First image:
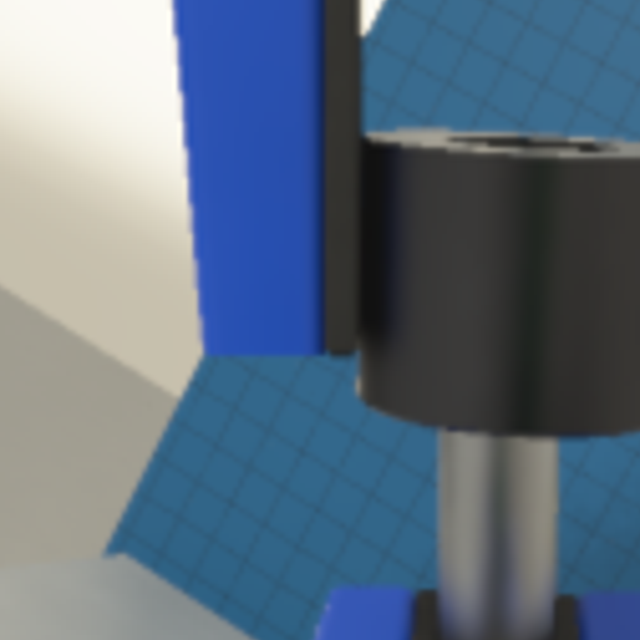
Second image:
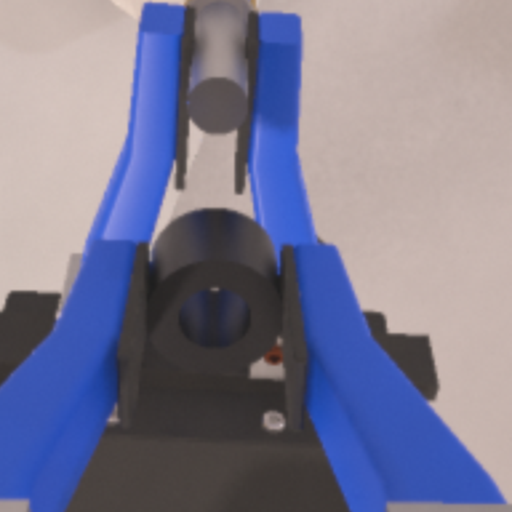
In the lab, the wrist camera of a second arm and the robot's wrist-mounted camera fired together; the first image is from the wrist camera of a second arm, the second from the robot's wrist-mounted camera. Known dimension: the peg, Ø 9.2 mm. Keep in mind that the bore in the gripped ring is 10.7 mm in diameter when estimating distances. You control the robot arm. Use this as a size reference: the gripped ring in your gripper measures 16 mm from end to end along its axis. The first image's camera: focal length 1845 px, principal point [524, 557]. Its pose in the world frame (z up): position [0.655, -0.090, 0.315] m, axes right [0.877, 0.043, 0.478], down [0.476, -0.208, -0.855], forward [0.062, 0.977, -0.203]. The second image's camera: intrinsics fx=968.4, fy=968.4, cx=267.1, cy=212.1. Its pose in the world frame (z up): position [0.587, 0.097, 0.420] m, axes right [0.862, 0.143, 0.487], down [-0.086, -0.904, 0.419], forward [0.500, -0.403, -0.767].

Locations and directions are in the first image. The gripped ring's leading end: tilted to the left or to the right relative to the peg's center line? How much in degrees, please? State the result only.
2° left

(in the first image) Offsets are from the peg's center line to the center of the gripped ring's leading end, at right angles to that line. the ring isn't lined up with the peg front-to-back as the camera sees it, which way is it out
forward, toward the camera

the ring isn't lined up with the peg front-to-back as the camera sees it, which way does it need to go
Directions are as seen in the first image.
back, away from the camera

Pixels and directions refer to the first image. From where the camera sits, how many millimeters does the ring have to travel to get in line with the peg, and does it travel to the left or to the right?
1.2 mm, to the left

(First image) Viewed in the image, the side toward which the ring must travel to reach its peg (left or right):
Left

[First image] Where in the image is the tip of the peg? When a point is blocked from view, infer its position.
[501, 359]

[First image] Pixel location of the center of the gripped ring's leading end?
[518, 404]

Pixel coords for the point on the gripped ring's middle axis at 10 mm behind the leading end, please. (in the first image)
[527, 243]

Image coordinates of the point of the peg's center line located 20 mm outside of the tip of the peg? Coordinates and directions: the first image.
[507, 90]

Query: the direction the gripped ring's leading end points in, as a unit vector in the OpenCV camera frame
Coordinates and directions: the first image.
[-0.05, 0.96, 0.28]

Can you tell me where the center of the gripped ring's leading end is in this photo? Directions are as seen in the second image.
[213, 262]

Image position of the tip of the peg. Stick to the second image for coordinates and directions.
[217, 106]

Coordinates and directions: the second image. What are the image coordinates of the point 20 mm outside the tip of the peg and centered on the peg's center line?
[216, 157]

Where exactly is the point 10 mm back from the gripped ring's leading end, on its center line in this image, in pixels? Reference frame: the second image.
[214, 296]

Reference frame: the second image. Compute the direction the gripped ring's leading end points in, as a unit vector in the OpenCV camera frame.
[-0.06, -0.48, 0.88]

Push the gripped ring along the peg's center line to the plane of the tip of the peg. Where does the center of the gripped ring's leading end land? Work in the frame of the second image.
[213, 260]

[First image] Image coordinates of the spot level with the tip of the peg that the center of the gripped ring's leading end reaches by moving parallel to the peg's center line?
[518, 414]

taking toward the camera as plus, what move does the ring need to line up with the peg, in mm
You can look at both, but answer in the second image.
+26.3 mm

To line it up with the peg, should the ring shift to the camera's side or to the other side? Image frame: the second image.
the camera's side
